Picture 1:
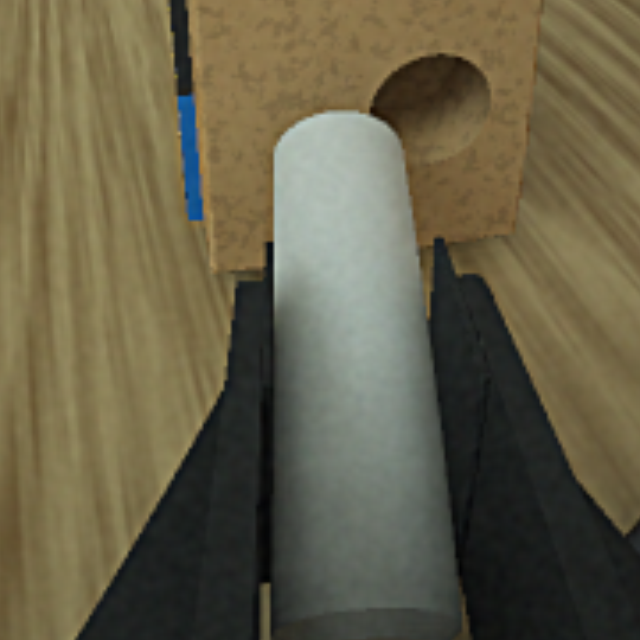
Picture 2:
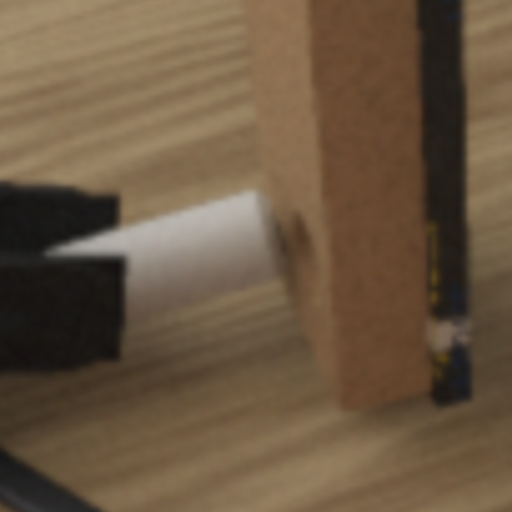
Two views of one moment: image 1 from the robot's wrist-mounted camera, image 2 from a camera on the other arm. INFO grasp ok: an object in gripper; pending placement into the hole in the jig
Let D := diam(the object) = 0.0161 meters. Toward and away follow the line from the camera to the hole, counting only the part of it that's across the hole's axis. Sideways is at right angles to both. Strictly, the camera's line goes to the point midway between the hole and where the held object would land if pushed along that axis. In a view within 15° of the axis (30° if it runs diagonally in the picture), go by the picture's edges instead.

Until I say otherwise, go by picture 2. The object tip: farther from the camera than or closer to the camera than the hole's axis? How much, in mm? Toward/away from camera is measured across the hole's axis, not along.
12 mm farther
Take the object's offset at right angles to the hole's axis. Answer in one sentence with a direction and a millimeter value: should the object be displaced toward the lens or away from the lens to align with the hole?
It should be displaced 12 mm toward the lens.
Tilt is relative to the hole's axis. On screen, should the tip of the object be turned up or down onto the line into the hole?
down
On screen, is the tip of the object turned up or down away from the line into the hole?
up
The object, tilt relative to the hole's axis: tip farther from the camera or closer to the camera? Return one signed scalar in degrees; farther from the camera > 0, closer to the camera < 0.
-13
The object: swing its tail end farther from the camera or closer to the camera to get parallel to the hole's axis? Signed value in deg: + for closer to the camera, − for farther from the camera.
13
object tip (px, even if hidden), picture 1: [337, 148]
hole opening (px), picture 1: [430, 111]
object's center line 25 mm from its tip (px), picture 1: [349, 308]
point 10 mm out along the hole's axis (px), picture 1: [454, 154]
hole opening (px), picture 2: [306, 258]
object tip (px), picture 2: [279, 231]
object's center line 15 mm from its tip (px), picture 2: [196, 255]
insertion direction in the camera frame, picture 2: [0.96, -0.24, 0.16]
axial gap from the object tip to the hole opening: 1 mm
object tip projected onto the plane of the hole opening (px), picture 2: [287, 229]
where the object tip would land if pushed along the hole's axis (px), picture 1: [334, 142]
